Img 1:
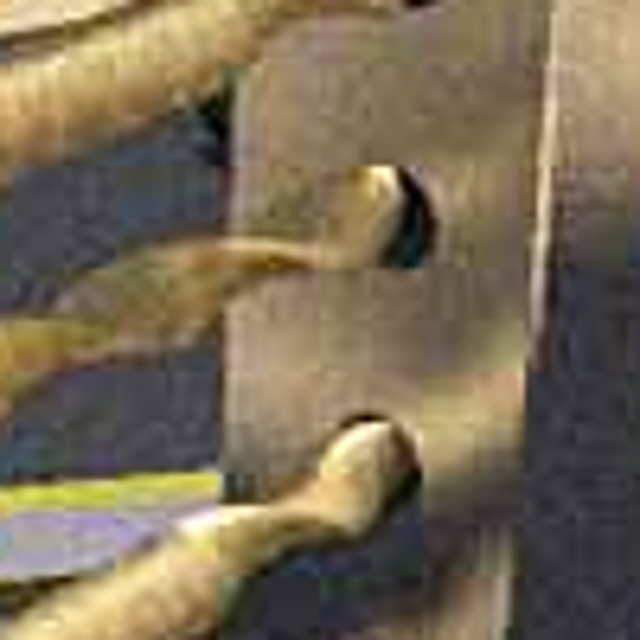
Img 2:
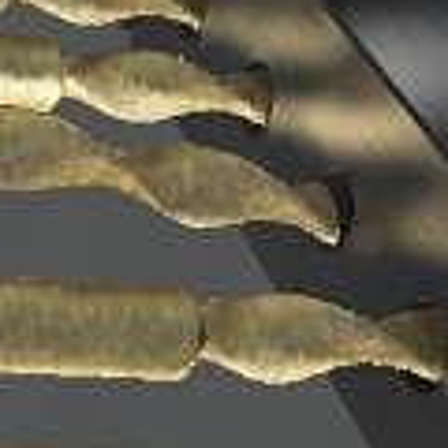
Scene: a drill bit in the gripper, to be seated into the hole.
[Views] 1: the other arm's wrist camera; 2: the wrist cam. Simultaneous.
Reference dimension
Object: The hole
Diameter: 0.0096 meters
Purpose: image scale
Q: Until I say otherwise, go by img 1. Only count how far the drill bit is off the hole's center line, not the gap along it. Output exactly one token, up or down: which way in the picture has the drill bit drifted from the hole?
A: up

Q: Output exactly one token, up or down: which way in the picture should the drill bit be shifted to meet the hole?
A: down

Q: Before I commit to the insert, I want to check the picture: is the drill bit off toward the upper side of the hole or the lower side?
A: It's off toward the upper side in the picture.

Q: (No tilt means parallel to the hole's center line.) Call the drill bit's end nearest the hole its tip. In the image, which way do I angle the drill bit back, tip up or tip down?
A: Tip up

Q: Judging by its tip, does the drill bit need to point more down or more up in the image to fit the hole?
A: up

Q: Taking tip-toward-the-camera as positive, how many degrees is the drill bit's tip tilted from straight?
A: 6 degrees
